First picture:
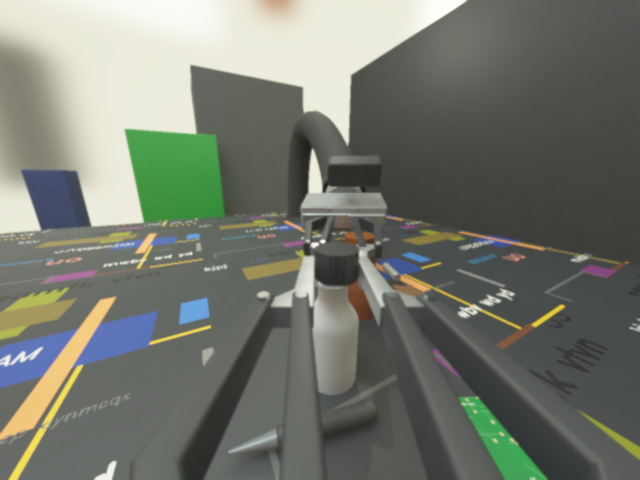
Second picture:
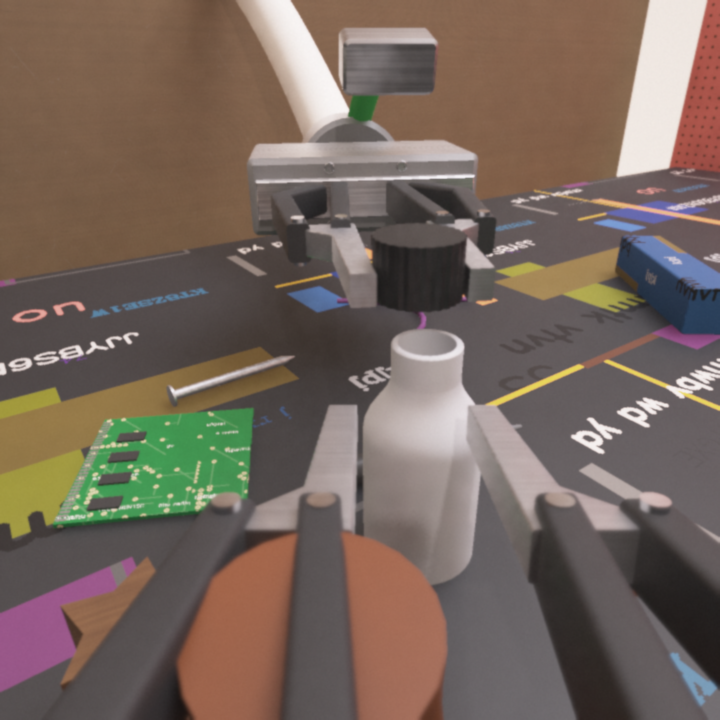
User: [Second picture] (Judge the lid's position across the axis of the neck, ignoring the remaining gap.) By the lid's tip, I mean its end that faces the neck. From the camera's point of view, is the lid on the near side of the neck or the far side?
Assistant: The far side.
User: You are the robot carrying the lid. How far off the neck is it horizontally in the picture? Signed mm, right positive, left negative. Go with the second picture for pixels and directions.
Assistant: -3.5 mm
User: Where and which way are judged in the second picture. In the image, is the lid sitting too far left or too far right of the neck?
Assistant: Left
